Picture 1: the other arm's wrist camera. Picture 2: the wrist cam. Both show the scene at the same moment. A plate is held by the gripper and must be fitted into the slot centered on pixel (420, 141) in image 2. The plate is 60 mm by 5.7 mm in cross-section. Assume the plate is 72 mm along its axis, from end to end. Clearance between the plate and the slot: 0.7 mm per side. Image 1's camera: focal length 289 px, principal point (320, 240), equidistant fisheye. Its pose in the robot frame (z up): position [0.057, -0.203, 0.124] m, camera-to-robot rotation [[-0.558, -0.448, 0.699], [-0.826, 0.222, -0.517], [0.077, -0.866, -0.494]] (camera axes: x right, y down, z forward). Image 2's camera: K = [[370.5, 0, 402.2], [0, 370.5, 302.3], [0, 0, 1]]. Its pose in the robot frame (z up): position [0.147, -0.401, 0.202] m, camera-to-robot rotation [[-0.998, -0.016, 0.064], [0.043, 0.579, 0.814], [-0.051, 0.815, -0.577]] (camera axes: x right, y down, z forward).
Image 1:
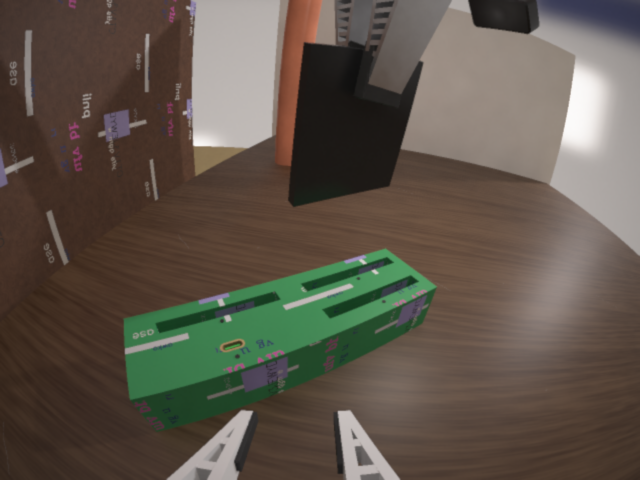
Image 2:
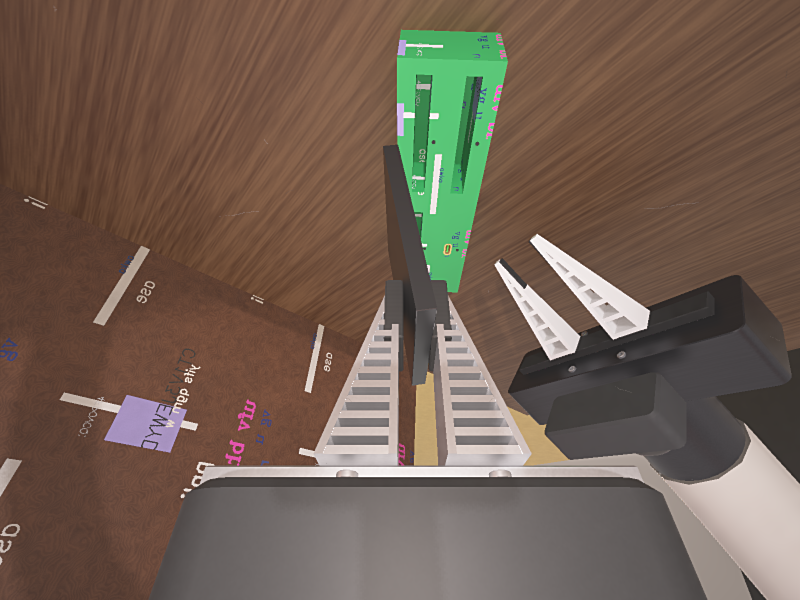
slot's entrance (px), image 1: (351, 272)
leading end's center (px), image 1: (343, 192)
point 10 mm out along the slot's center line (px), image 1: (354, 257)
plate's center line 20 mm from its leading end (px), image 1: (350, 157)
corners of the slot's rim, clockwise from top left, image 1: (300, 283), (386, 256), (394, 262), (307, 291)
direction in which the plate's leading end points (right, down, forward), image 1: [-0.13, 0.74, 0.66]
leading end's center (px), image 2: (392, 205)
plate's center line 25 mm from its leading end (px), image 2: (400, 249)
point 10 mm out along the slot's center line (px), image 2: (420, 153)
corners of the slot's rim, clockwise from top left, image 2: (416, 74), (432, 75), (424, 192), (411, 191)
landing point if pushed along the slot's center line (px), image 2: (398, 147)
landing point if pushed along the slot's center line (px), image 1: (334, 263)
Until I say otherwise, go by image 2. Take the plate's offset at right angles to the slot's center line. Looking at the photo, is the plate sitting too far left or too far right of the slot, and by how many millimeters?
Too far left, 11.1 mm
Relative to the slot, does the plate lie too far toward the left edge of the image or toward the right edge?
It lies too far toward the left edge.
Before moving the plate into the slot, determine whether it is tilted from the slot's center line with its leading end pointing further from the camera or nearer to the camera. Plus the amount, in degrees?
3 deg nearer
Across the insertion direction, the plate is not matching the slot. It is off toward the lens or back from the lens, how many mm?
Back from the lens, 4.5 mm.
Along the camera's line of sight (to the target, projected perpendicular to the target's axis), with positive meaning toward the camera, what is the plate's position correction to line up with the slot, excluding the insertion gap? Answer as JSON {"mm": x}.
{"mm": 4.5}
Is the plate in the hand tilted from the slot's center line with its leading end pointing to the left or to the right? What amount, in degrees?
12 deg left
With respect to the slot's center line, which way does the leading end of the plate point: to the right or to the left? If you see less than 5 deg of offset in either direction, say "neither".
left
